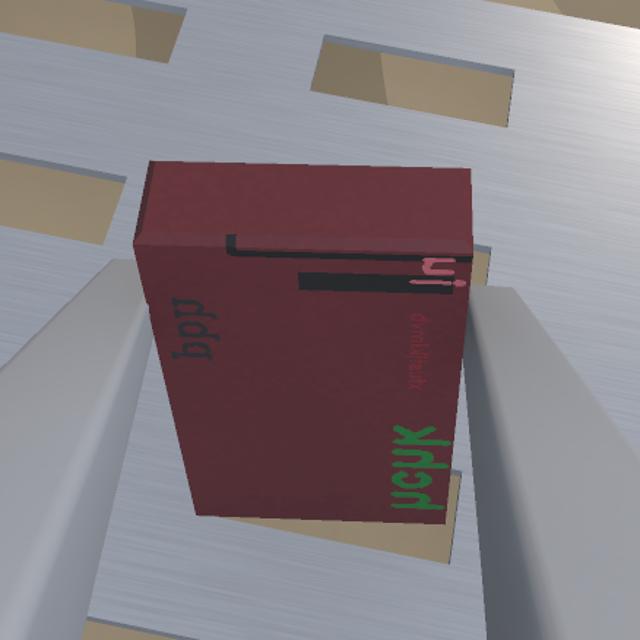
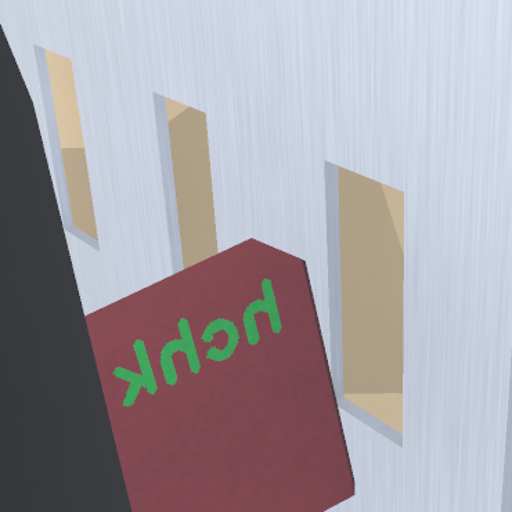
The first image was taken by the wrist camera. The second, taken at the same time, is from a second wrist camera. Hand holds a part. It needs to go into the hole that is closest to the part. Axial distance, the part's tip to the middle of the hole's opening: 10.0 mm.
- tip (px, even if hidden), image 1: (322, 485)
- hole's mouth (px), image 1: (333, 491)
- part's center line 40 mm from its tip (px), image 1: (309, 263)
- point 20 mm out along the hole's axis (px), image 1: (346, 417)
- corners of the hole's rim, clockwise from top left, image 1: (222, 422), (462, 471), (449, 564), (198, 513)
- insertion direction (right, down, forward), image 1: [-0.08, 0.58, 0.81]
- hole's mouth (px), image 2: (364, 308)
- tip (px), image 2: (310, 365)
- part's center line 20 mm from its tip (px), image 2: (136, 452)
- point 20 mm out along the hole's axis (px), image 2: (204, 377)
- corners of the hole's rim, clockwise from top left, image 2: (324, 160), (404, 192), (402, 448), (332, 402)
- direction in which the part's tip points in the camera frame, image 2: [0.88, -0.43, 0.19]
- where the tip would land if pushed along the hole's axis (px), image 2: (388, 331)
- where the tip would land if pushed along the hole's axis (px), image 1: (317, 519)

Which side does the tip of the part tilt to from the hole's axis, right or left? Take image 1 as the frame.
right

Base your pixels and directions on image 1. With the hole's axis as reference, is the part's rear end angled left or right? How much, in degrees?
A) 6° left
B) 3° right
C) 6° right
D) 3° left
A

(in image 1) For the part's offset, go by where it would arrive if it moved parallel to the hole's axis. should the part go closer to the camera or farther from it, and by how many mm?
farther from the camera, 3.7 mm

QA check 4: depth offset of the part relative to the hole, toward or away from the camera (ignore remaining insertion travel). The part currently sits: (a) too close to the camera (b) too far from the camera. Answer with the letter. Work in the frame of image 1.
a

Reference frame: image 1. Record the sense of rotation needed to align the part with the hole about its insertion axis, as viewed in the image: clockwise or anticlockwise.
clockwise

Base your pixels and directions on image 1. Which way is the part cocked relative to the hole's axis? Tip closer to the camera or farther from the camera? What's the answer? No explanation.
closer

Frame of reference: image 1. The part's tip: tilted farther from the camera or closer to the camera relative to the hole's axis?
closer

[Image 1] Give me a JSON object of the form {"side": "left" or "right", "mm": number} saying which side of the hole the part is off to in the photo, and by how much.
{"side": "left", "mm": 1.3}

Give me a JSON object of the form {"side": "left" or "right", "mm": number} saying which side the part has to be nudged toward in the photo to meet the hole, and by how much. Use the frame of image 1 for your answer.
{"side": "right", "mm": 1.3}

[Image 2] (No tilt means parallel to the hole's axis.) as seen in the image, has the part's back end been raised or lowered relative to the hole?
it's been lowered.

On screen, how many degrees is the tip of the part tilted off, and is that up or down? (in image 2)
3°, up
